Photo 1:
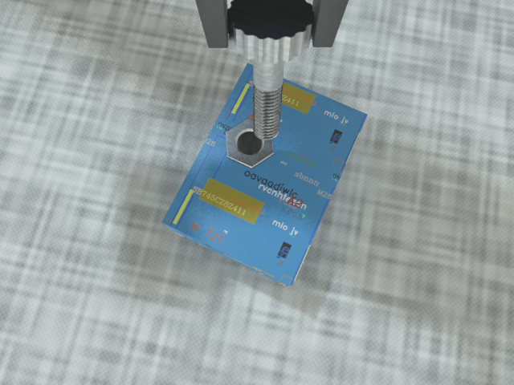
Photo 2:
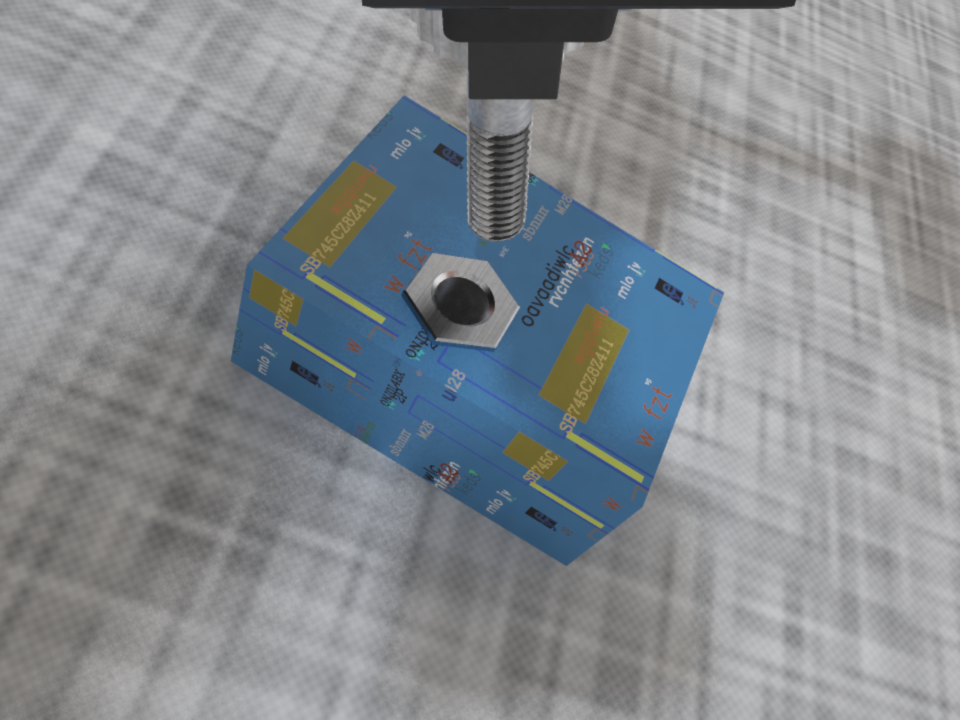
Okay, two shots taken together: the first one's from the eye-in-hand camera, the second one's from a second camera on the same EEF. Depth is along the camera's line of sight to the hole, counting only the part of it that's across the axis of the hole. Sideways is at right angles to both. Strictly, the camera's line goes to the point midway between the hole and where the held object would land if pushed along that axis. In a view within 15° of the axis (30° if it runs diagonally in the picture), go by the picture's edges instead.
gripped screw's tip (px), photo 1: (266, 130)
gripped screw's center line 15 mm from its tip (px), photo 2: (498, 157)
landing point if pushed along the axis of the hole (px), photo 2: (470, 271)
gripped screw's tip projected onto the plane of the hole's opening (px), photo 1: (264, 144)
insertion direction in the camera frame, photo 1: [-0.01, 0.23, 0.97]
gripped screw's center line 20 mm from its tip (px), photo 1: (267, 91)

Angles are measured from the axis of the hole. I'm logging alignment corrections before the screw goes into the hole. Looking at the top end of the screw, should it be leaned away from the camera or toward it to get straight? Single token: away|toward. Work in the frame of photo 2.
away

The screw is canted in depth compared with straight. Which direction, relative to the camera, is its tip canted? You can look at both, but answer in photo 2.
Away from the camera
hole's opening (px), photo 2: (463, 297)
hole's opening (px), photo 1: (249, 142)
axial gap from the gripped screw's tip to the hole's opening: 14.8 mm
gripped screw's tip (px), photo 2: (496, 221)
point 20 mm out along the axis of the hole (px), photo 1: (249, 122)

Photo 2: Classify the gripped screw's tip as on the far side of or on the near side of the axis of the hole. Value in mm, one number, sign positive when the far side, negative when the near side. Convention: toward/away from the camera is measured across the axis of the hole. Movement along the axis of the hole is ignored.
6.3

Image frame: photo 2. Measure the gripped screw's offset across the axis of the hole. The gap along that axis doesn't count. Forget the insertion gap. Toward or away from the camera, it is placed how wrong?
Too far away from the camera
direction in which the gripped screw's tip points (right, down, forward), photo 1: [0.00, 0.53, 0.85]

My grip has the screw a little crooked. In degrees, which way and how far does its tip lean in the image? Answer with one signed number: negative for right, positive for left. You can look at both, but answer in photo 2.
-16.9°

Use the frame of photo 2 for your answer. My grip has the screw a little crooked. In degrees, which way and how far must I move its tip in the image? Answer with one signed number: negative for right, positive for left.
16.9°
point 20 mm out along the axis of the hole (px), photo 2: (500, 228)
